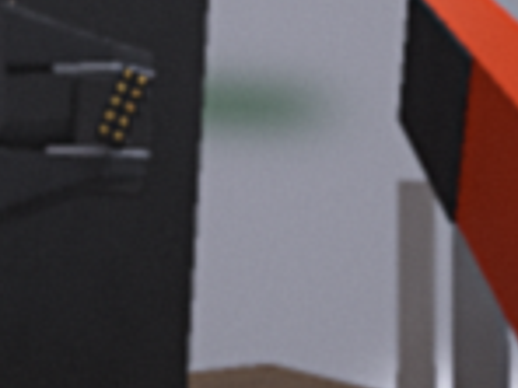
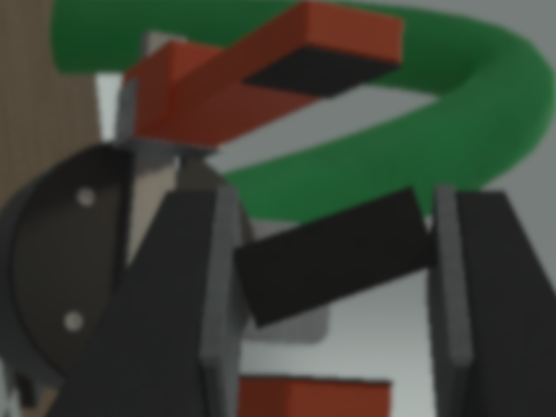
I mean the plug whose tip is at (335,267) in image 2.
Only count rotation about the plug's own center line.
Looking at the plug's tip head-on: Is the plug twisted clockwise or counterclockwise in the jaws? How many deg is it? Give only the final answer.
Clockwise, 19.4°

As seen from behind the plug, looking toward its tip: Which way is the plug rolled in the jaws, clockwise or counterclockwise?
Counterclockwise

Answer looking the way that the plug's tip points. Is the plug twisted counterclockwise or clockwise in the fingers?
Counterclockwise
